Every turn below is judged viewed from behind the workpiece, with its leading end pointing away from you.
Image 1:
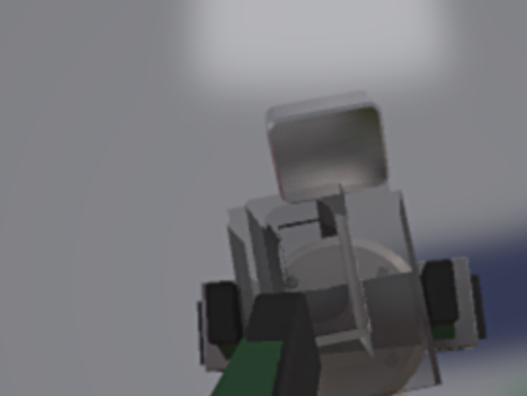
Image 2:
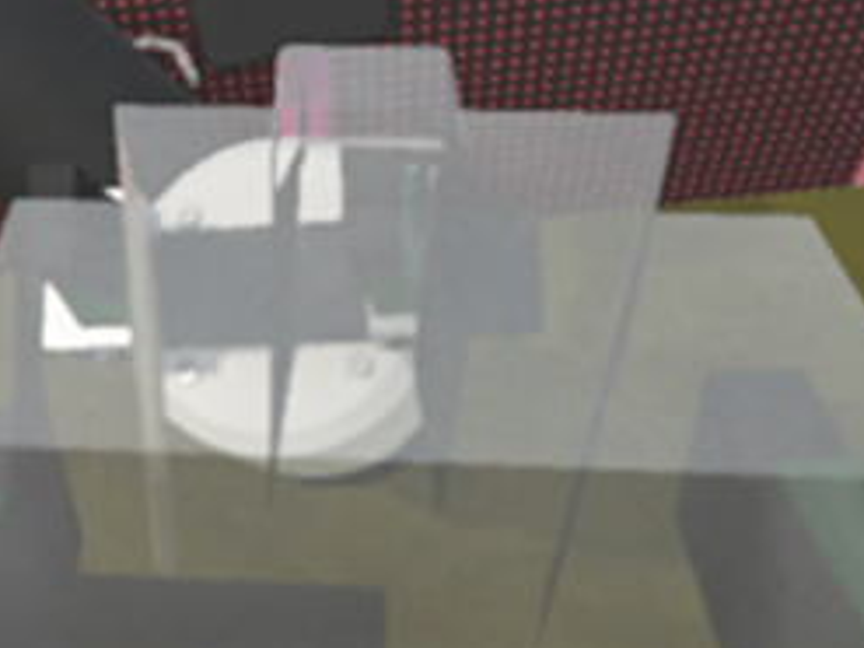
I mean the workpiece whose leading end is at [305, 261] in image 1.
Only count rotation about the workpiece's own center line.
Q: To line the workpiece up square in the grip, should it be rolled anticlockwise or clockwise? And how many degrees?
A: Anticlockwise, 5.5 degrees
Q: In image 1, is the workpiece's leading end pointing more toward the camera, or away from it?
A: Toward
